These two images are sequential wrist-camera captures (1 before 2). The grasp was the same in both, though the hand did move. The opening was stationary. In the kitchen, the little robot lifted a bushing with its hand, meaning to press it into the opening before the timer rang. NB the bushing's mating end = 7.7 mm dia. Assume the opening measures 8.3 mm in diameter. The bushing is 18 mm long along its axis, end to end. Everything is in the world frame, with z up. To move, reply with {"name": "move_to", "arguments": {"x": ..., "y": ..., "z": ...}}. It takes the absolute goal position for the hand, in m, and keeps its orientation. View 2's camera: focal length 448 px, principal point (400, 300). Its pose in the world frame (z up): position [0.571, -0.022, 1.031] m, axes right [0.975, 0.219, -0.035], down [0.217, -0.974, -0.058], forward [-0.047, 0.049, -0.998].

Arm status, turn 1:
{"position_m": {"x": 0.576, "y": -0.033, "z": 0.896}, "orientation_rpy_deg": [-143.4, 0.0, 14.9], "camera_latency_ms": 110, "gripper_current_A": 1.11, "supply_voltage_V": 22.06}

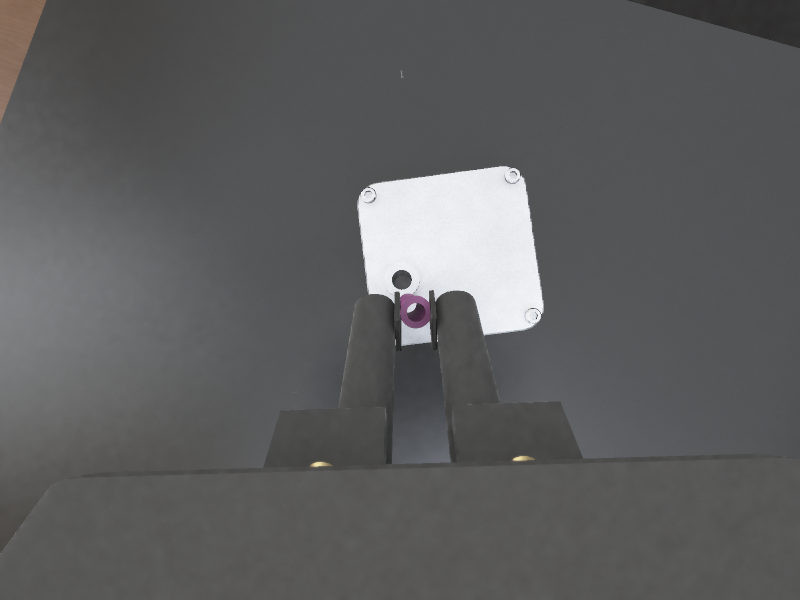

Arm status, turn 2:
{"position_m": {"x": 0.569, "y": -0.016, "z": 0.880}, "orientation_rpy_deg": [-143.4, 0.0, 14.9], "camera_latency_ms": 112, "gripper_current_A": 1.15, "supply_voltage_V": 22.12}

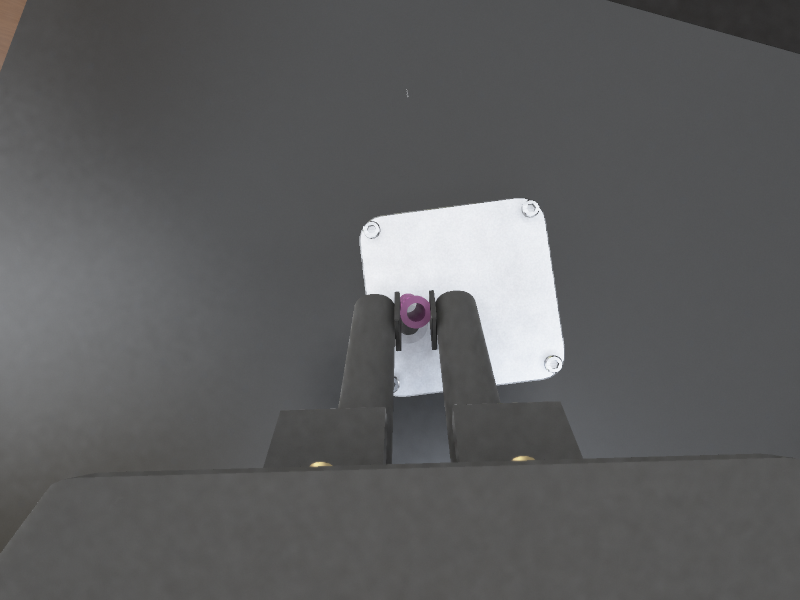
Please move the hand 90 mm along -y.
{"name": "move_to", "arguments": {"x": 0.569, "y": -0.106, "z": 0.880}}
